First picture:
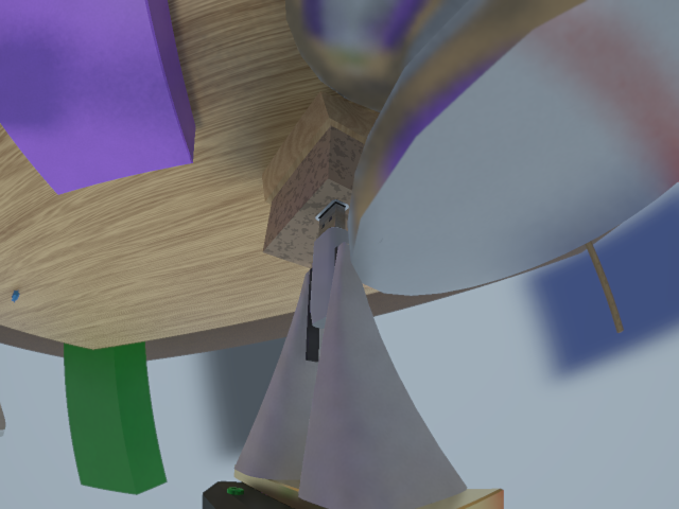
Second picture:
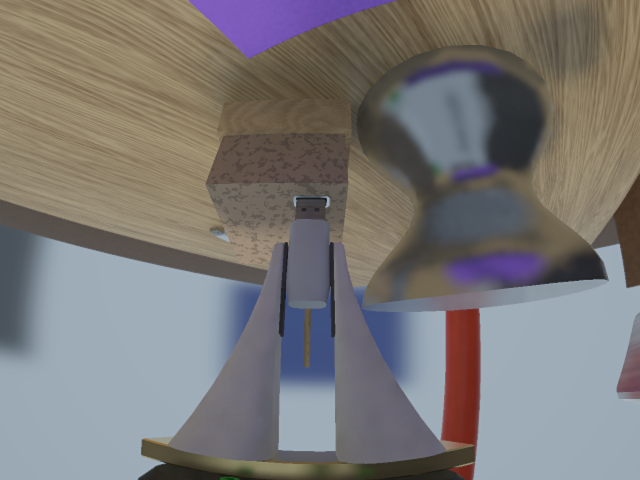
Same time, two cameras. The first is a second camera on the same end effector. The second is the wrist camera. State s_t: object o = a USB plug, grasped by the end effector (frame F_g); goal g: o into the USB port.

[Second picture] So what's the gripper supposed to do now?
It's lined up and straight, so guide it straight in.
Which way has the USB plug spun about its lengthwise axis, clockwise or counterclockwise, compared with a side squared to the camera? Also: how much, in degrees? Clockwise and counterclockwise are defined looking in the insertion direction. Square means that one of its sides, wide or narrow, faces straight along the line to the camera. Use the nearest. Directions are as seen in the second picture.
Counterclockwise, 3 deg
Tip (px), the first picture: (332, 213)
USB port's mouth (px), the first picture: (331, 212)
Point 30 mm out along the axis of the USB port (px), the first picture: (329, 280)
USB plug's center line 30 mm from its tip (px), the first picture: (330, 281)
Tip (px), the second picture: (310, 202)
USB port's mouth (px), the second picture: (311, 201)
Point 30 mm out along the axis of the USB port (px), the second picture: (308, 264)
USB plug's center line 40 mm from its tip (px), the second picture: (307, 291)
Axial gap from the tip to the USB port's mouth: 0.2 mm
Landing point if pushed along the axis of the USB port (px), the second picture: (310, 202)
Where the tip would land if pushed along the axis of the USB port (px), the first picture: (332, 212)
